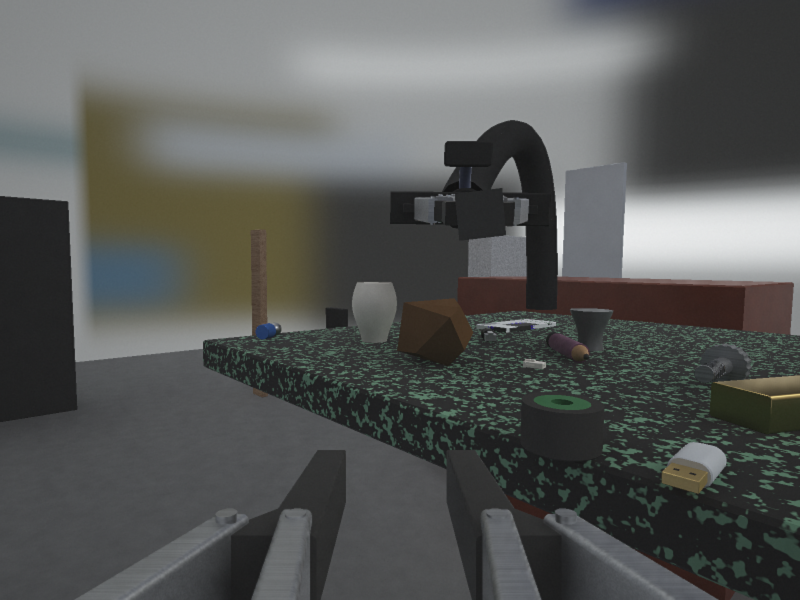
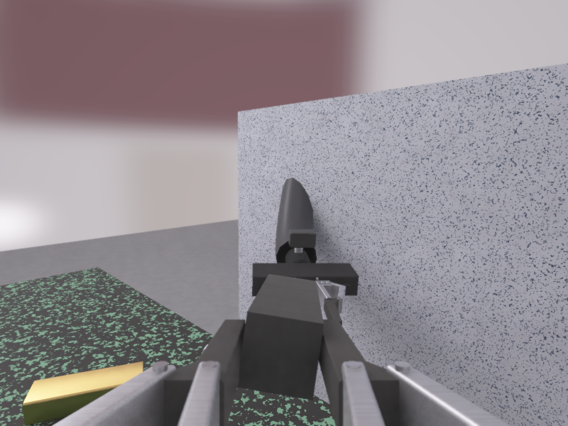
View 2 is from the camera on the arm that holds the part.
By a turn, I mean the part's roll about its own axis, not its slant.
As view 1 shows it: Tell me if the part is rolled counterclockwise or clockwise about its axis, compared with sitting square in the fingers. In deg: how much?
counterclockwise, 8°

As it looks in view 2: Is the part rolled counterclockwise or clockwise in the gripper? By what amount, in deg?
clockwise, 8°

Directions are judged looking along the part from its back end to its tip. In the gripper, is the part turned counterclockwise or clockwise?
clockwise
